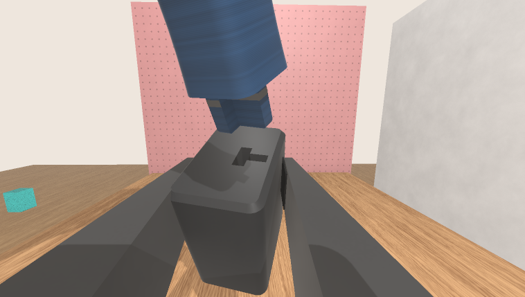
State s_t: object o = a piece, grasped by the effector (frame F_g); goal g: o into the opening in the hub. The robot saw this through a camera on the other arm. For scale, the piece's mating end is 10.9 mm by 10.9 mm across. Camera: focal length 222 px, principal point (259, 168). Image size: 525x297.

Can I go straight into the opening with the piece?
No. Tilt the piece's rear end 10° right, pivoting on its tip. Twist it 17° counterclockwise, as seen from its rear end. Move the piece 19.4 mm farther from the camera. Then guide it straight in.
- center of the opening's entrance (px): (251, 157)
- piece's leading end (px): (249, 122)
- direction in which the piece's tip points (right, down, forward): [0.21, 0.76, 0.62]
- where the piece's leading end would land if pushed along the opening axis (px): (254, 194)
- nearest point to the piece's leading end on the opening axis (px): (247, 94)
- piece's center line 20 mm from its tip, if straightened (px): (242, 22)
